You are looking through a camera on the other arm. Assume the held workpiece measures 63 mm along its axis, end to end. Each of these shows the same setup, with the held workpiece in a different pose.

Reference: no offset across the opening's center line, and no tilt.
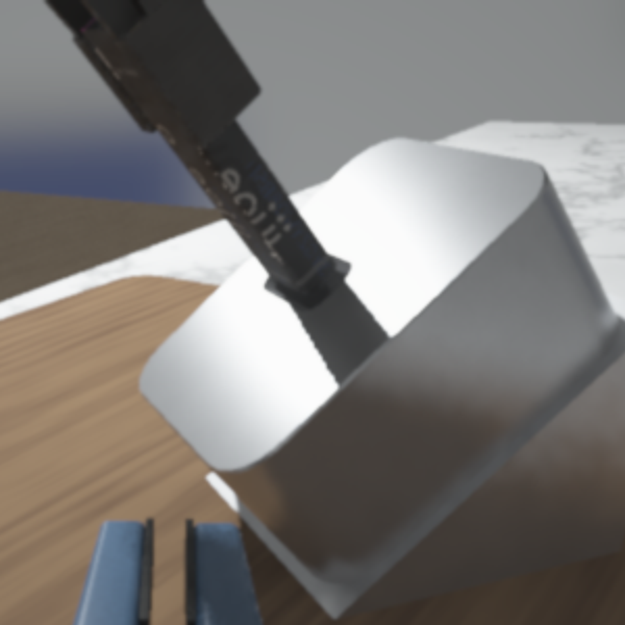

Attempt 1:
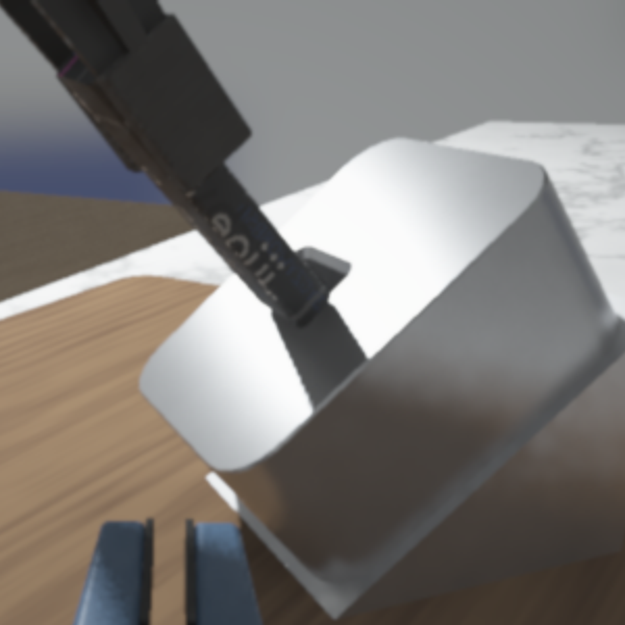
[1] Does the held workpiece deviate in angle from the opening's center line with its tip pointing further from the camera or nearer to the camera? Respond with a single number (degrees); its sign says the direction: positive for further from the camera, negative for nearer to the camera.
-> 4.8
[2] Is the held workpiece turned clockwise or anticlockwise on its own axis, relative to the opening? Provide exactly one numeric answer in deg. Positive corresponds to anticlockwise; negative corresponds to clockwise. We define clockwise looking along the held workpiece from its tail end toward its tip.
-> 0.0
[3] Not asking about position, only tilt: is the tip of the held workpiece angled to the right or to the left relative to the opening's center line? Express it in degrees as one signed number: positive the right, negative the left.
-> 2.6
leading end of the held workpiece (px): (294, 299)

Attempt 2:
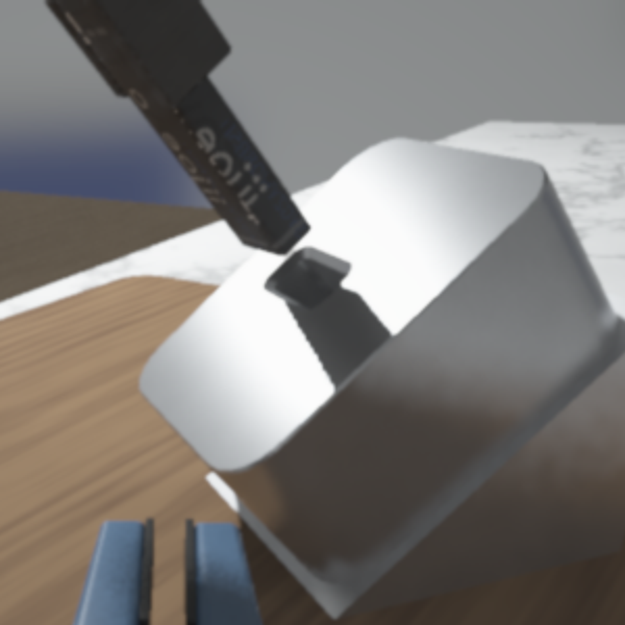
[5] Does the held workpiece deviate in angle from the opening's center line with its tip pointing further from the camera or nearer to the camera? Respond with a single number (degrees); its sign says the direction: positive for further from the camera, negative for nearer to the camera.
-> 0.0
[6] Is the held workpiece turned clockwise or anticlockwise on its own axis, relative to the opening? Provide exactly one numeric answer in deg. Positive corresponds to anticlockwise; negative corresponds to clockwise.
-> 4.4
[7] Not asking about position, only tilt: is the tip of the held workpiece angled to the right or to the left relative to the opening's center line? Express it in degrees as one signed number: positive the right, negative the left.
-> 0.0
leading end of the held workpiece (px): (276, 236)

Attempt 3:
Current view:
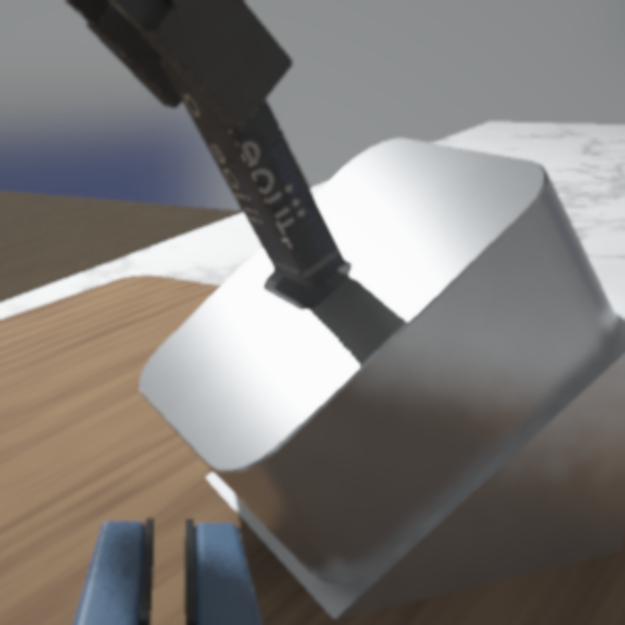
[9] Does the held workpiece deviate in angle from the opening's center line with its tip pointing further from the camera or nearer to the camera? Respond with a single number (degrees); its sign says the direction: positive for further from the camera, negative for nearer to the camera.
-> -5.9
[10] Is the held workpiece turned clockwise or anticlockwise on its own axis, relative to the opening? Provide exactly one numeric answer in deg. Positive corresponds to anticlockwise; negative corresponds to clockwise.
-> 0.0
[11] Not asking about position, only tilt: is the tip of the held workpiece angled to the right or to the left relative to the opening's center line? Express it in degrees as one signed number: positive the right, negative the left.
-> -7.5
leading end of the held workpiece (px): (309, 267)

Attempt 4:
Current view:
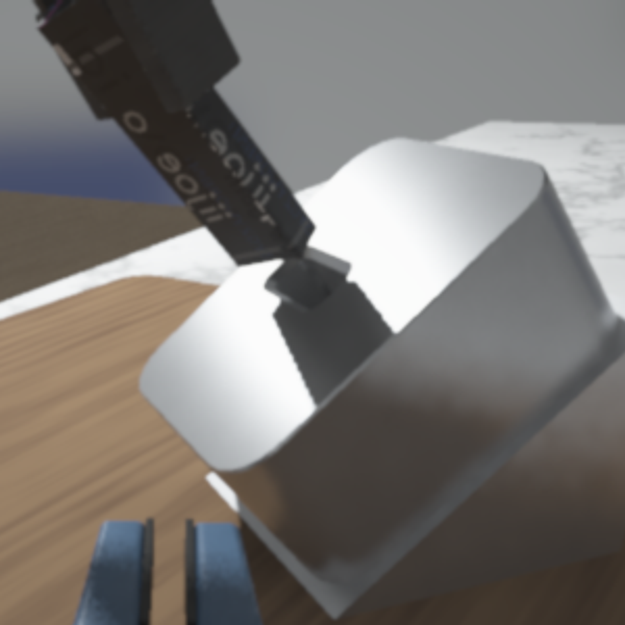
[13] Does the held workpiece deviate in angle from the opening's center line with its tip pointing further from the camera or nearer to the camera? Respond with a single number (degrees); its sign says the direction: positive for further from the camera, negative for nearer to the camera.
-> 0.7
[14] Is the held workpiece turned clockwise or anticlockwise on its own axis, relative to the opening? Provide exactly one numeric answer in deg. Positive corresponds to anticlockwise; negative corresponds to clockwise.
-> 26.6
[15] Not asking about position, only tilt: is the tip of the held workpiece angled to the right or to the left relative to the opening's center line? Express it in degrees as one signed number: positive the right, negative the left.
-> 1.9
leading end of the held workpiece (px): (276, 247)

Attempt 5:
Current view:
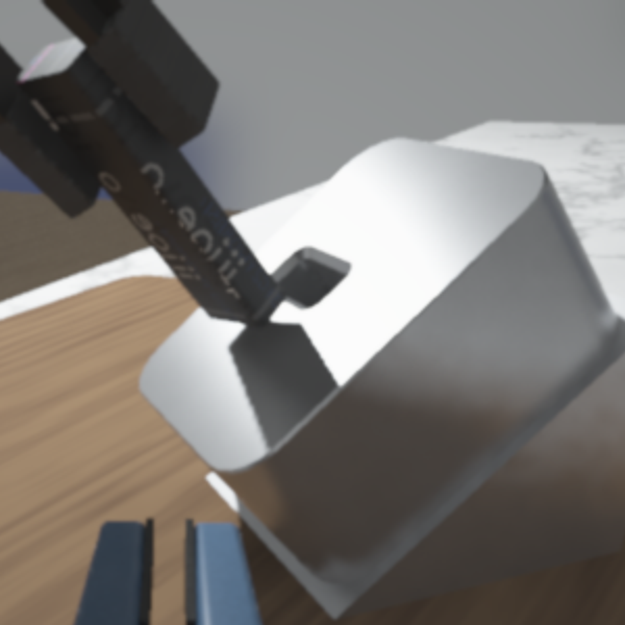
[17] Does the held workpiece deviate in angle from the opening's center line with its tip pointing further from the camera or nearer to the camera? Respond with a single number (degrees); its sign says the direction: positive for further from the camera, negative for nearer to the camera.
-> 3.7
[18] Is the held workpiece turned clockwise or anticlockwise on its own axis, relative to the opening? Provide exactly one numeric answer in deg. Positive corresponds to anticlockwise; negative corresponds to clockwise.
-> 15.8
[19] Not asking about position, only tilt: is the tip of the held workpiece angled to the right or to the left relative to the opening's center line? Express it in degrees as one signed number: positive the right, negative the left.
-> -0.9
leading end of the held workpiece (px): (246, 307)

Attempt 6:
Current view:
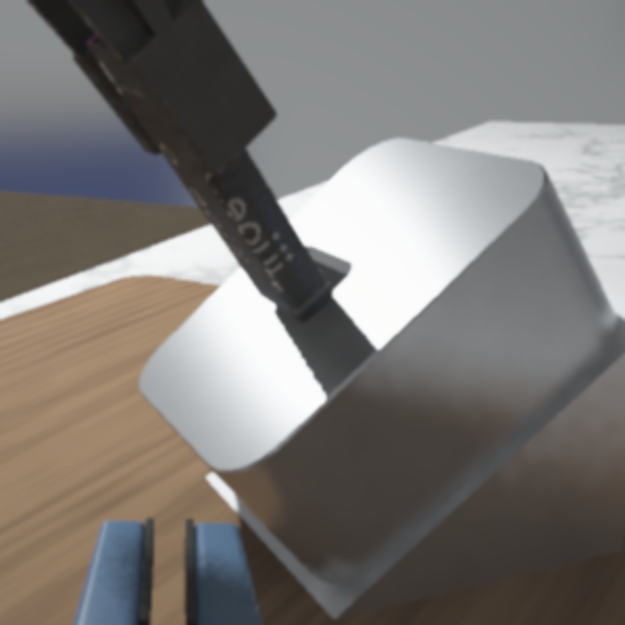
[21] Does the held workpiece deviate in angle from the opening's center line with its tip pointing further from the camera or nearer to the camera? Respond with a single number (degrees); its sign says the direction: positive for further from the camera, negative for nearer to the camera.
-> 5.4
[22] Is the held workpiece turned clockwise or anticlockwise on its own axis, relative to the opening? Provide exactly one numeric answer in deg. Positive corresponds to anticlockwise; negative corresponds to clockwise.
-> 0.0
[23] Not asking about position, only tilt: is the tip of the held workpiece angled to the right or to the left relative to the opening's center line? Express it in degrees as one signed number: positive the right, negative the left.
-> -3.1
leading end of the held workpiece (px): (295, 294)

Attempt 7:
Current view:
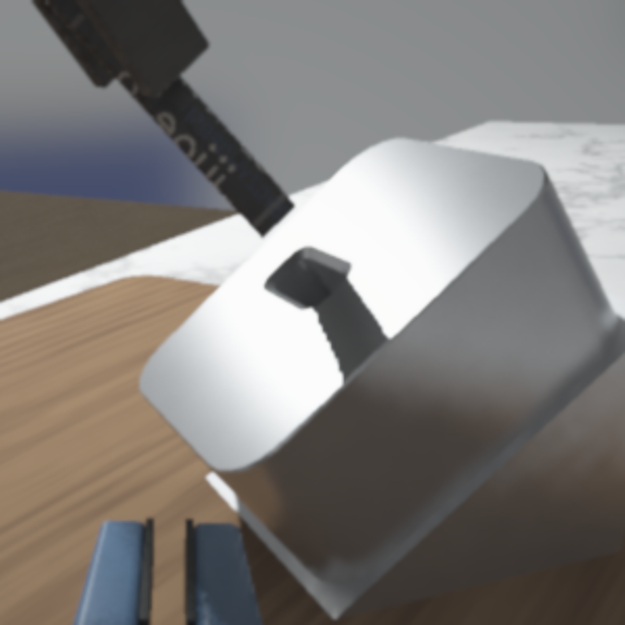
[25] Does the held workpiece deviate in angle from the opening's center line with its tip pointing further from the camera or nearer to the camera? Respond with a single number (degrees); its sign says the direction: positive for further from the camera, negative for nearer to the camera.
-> -23.3
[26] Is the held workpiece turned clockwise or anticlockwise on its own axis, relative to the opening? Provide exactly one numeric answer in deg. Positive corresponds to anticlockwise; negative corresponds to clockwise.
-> -15.1
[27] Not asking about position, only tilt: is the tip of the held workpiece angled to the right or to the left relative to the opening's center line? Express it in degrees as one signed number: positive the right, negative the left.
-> 6.1
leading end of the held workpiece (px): (279, 221)
